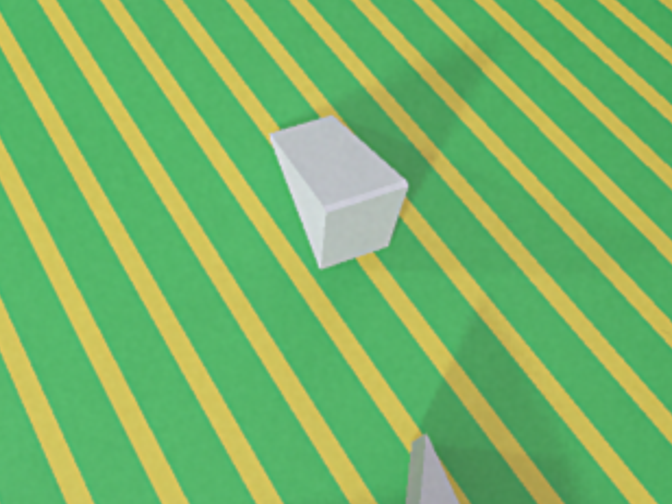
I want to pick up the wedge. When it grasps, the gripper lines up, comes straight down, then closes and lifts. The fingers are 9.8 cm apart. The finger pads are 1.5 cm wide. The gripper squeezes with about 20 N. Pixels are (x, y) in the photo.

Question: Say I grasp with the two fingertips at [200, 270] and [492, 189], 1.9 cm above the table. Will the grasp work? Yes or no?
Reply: Yes
